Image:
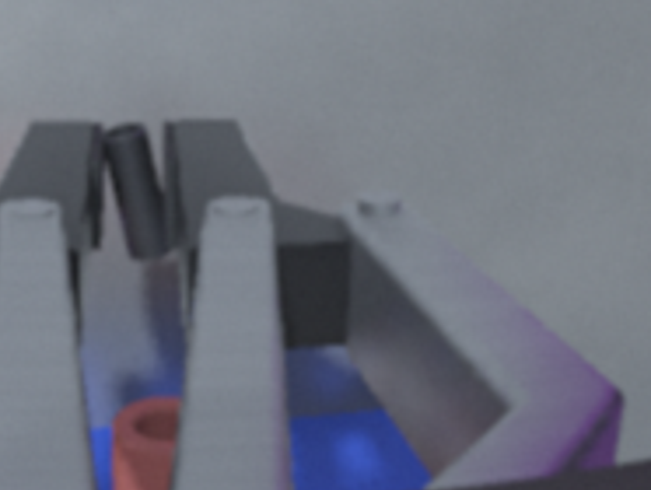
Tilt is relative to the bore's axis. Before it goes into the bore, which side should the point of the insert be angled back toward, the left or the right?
It should be angled back toward the left.
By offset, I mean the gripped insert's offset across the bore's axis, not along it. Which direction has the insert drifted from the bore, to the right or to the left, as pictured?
It has drifted to the left.
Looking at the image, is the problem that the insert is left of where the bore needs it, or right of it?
It's left of it.
